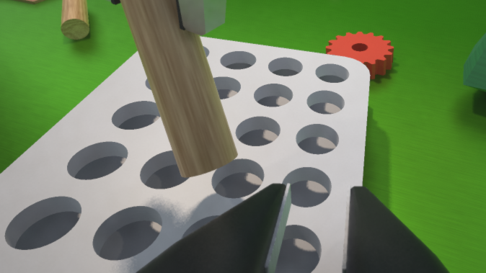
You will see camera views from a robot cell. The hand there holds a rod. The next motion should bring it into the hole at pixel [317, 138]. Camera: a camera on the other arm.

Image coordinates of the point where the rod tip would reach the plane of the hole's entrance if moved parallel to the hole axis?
(214, 193)
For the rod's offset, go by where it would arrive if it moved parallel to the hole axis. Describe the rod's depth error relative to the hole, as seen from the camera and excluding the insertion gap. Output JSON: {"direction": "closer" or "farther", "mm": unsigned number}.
{"direction": "closer", "mm": 23.6}
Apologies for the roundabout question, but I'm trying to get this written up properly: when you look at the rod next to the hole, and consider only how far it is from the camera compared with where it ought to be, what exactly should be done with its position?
Move it farther from the camera
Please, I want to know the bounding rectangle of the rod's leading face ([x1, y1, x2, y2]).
[181, 152, 237, 177]
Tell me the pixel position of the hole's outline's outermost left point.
(295, 139)
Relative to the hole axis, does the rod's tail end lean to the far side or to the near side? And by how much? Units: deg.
Far side, 30°
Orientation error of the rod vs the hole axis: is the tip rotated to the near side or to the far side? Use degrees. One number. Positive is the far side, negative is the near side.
-30
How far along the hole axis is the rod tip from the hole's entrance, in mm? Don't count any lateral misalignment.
14.4 mm
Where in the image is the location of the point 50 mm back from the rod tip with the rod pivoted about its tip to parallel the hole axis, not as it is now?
(192, 24)
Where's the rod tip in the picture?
(210, 164)
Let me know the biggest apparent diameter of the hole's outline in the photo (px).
43 px
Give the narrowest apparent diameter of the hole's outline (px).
30 px
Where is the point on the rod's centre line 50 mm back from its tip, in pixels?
(158, 11)
